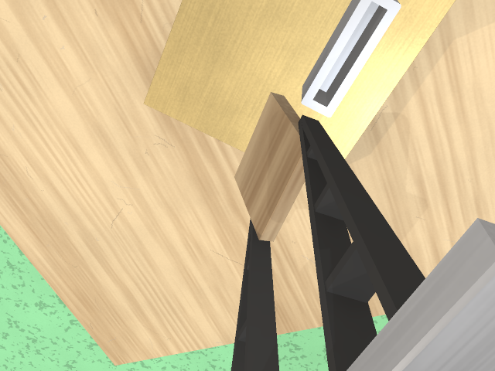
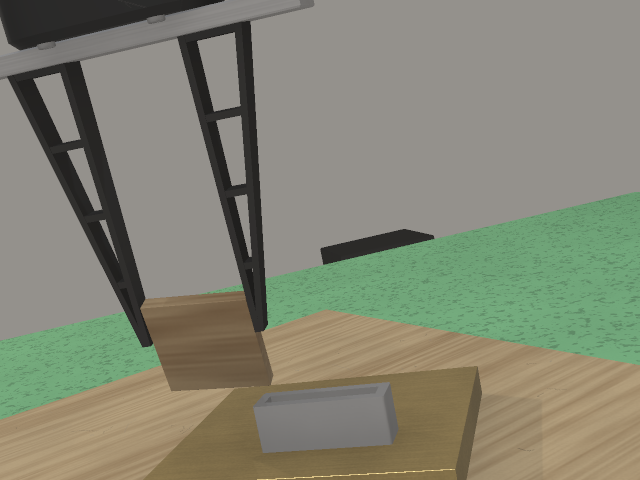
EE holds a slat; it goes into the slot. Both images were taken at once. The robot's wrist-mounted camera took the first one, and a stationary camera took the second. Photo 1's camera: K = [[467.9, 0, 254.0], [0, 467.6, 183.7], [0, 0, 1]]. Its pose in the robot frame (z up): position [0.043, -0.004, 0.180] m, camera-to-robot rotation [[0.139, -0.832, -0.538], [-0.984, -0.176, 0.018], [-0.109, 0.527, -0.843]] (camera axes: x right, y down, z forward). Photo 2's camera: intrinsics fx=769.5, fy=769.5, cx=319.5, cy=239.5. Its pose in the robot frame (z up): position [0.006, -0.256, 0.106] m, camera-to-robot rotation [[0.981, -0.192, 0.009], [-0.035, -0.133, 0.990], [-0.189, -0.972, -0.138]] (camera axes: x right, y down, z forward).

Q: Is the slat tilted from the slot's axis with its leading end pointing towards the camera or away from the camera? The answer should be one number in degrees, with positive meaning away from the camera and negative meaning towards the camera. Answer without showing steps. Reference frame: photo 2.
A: 21
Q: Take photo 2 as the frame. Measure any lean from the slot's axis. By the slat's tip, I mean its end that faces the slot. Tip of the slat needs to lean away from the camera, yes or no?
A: No
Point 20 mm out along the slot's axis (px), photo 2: [308, 333]
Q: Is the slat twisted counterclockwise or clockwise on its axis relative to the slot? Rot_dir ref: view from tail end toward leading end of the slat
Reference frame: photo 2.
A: Counterclockwise
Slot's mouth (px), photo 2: [321, 394]
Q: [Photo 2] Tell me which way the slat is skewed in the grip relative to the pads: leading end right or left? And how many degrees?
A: Left, 4°
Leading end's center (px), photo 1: [257, 137]
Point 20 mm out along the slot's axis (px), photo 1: [352, 78]
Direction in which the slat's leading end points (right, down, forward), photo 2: [0.19, 0.85, 0.49]
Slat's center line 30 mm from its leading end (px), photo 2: [199, 313]
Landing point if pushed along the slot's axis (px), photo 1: [258, 135]
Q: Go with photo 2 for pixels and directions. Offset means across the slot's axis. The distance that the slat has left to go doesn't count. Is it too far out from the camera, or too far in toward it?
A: Too far out from the camera, 27.8 mm.
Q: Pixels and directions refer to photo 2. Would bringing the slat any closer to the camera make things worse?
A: No
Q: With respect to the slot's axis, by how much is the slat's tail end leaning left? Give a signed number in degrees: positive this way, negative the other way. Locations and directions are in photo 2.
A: 4
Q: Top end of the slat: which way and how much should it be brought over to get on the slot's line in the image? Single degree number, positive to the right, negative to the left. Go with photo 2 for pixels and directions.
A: 4°
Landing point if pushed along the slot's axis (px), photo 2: [223, 389]
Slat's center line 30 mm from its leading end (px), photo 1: [283, 185]
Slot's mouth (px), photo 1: [348, 57]
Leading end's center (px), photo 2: [222, 383]
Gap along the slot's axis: 2.1 mm
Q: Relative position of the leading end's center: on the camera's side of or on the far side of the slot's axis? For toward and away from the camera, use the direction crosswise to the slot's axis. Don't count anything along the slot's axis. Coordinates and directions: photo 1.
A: Far side
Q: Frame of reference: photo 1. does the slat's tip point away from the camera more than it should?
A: no
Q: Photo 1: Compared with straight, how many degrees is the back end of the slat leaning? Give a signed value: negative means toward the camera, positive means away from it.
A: +4°
